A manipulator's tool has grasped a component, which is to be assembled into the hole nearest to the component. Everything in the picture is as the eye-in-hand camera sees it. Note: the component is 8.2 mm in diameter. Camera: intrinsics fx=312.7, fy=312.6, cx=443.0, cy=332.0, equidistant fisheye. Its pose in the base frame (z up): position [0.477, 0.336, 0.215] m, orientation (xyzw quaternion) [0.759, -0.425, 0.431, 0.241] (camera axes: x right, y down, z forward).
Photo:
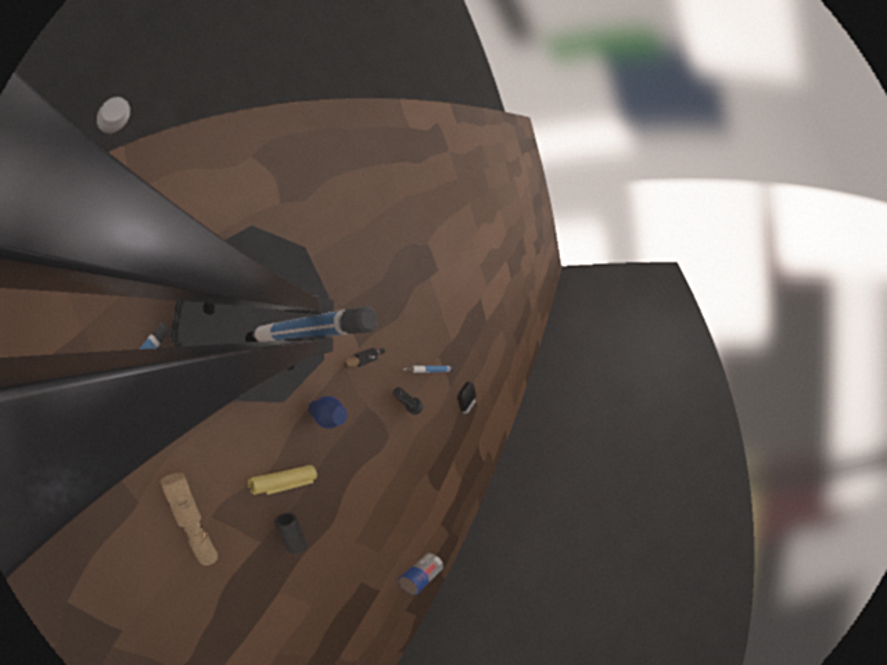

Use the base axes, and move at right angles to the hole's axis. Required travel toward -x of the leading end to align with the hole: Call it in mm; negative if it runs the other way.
-1
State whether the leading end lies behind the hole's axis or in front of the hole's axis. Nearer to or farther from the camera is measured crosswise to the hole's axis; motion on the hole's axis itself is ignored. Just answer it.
In front
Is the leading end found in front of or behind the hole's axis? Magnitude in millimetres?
4 mm in front
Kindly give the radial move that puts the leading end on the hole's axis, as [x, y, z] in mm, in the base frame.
[0.5, -4.6, 0.0]
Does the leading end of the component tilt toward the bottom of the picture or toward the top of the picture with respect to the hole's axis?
Down
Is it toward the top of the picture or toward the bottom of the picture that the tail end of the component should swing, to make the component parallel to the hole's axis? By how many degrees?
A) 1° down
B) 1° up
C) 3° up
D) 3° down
D
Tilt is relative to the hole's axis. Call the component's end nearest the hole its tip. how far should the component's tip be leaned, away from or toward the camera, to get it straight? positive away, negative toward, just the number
-5°
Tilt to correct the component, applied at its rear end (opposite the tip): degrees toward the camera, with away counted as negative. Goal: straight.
-5°
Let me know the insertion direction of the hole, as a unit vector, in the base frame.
[0.00, 0.00, -1.00]
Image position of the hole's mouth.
(251, 338)
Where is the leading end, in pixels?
(252, 335)
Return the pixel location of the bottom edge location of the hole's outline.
(251, 345)
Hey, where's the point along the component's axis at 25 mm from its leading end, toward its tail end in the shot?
(268, 333)
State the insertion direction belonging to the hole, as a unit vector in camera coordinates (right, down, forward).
[-0.86, 0.00, 0.51]
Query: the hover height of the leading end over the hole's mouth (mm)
12
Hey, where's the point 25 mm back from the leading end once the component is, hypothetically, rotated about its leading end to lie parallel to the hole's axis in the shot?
(272, 335)
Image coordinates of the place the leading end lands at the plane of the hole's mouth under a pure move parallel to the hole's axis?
(245, 335)
